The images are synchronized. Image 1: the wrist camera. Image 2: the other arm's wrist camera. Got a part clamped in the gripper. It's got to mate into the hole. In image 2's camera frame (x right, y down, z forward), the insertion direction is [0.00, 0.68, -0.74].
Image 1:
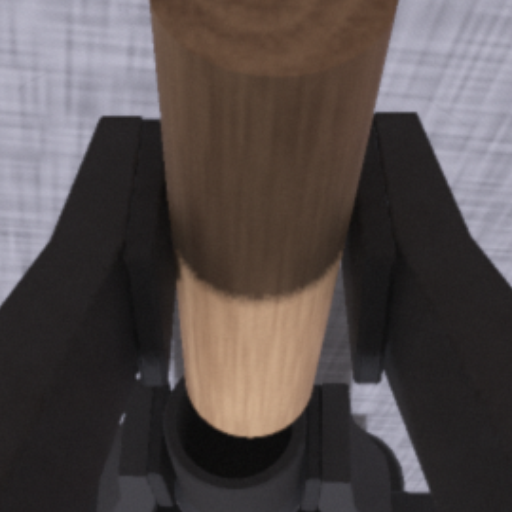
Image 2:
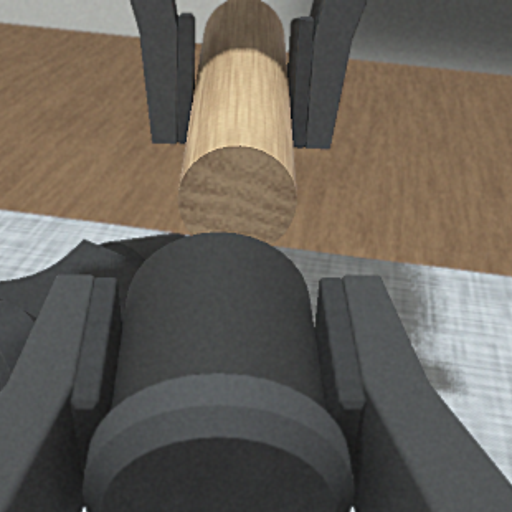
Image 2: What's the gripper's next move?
Swing the part's back end 2 degrees to the left, pivoting on its tip. Shift the part 3 mm to the left and 1 mm further from the camera. Then guide it straight in.
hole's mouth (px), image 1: (234, 419)
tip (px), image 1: (249, 374)
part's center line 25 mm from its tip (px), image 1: (255, 280)
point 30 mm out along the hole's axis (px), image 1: (227, 341)
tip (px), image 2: (237, 202)
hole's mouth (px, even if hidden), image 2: (218, 309)
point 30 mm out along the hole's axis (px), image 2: (218, 180)
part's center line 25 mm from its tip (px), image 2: (240, 125)
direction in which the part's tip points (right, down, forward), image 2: [-0.04, 0.65, -0.76]
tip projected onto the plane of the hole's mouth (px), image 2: (240, 301)
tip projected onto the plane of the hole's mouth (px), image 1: (251, 427)
